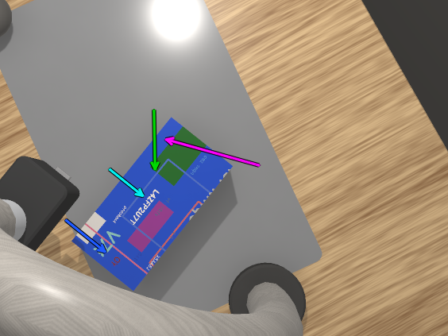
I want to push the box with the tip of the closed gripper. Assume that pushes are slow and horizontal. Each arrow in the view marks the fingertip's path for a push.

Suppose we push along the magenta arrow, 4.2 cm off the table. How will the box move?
It slides, and turns counterclockwise by about 25° (seen from above).
